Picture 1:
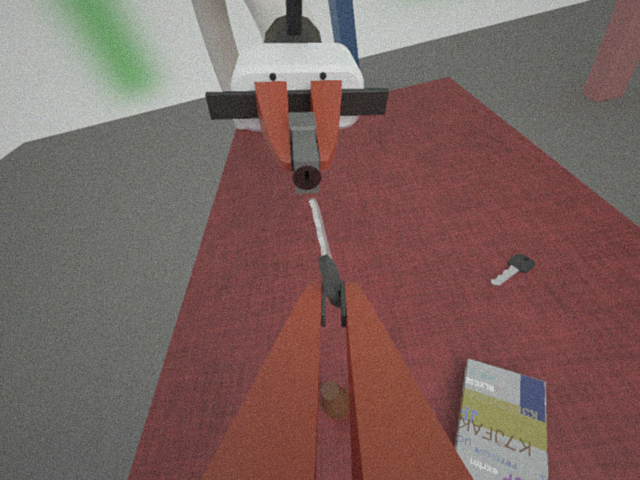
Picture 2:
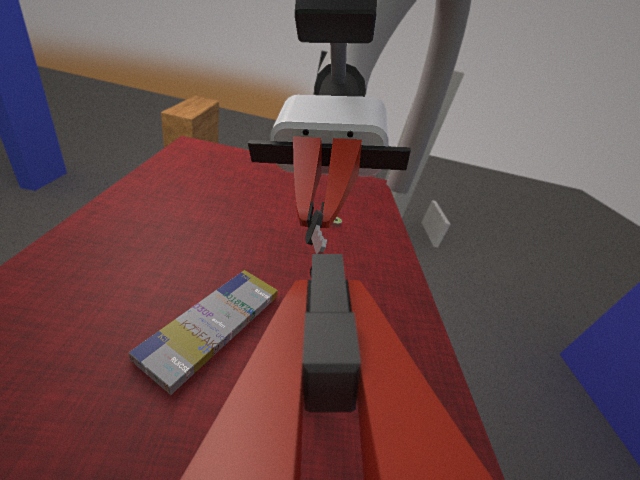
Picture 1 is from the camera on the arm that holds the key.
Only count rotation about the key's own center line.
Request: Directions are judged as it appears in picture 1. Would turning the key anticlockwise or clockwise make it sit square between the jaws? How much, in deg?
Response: clockwise, 19°

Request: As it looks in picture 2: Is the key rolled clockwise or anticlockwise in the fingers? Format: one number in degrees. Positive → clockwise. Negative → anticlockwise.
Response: 19

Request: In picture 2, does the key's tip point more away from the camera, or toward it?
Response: toward

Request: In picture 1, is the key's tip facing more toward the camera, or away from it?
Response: away

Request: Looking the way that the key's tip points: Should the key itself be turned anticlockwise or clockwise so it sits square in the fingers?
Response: clockwise
